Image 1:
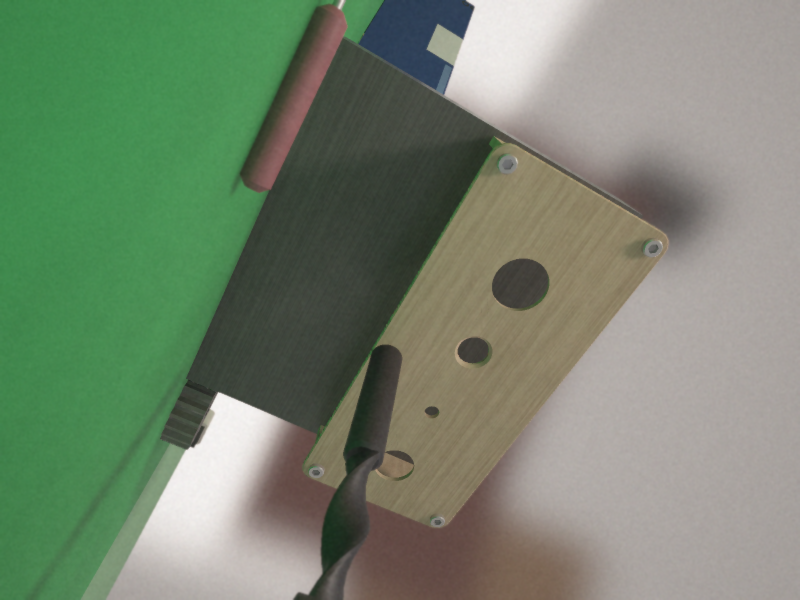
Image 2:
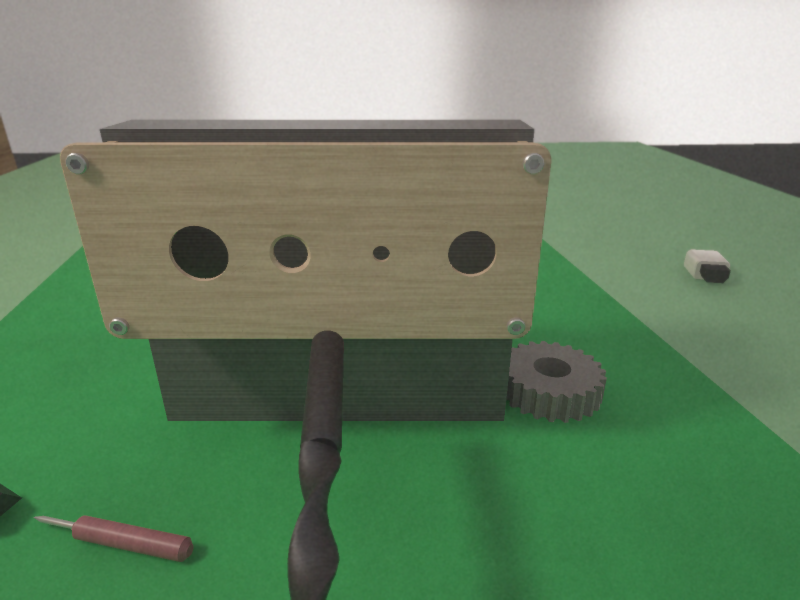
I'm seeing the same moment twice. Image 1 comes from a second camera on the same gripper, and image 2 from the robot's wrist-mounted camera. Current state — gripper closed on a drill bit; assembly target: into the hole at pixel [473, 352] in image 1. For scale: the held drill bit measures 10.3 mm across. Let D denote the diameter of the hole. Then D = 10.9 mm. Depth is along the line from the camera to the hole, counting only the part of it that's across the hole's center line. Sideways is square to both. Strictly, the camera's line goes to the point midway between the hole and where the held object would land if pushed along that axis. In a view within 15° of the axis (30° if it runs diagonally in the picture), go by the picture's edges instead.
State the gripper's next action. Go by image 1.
Tilt the drill bit's rear end 6 degrees right, pivoting on its leading end. Move the drill bit 28.9 mm right and 6.1 mm away from the camera. Then guide it straight in.
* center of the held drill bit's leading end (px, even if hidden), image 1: (387, 356)
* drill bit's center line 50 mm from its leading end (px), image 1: (360, 467)
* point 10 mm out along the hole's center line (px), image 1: (477, 368)
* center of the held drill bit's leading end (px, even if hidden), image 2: (327, 342)
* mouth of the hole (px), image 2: (290, 254)
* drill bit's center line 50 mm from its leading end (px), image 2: (320, 458)
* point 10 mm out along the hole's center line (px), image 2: (283, 266)
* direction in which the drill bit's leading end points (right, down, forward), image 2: [-0.08, -0.50, 0.86]
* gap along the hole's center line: 7.8 mm
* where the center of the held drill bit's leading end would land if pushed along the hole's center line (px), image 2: (330, 330)
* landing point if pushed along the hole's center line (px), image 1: (387, 344)
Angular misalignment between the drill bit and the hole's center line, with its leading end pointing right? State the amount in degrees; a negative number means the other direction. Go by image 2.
-6
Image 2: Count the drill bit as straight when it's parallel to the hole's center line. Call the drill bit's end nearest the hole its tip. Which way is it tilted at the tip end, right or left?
left
